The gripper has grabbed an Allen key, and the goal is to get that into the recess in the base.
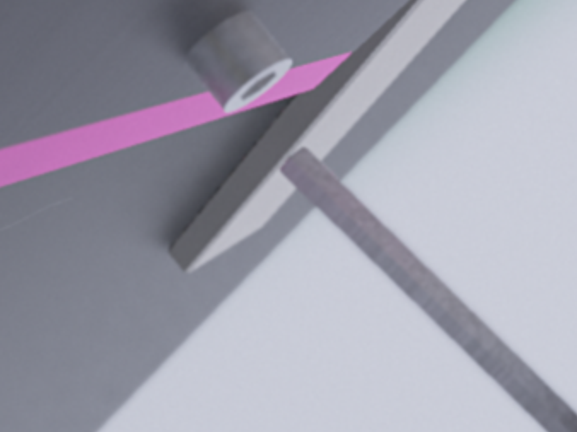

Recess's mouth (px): (258, 85)
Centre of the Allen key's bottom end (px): (292, 158)
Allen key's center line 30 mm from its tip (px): (532, 393)
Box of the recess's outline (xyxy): [240, 71, 276, 100]
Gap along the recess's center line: 6.7 mm
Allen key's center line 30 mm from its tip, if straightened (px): (505, 416)
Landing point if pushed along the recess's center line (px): (244, 99)

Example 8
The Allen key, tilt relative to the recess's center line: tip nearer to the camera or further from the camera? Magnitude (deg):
Further, 3°

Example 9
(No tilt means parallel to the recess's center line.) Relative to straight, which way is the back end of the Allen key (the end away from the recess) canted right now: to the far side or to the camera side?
Camera side

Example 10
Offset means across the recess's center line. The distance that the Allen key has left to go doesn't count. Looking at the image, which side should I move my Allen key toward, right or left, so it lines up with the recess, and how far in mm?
Right, 1.8 mm

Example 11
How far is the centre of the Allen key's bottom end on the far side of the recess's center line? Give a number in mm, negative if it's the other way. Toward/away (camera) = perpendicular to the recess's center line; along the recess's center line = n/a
1.0
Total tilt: 7°
